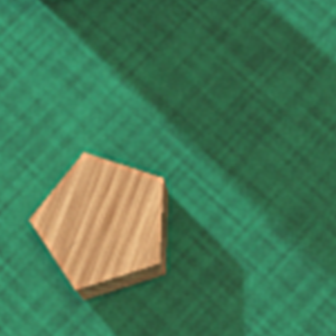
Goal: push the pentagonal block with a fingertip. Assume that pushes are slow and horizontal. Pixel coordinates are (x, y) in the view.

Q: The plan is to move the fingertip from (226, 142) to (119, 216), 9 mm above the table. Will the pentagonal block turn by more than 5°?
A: No
